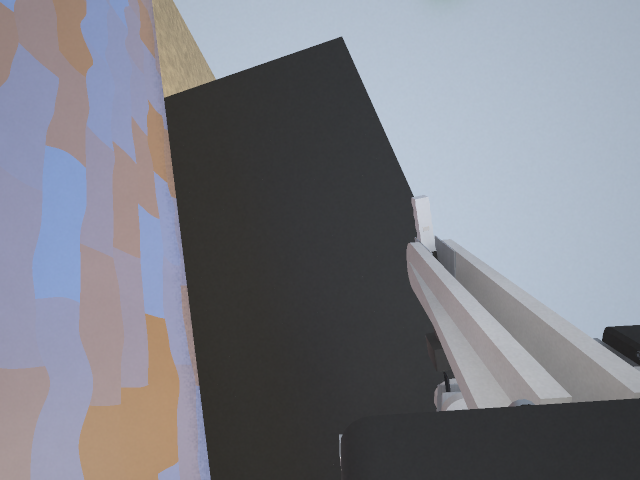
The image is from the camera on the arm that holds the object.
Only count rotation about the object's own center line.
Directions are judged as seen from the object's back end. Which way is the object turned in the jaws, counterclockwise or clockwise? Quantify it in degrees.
0 deg
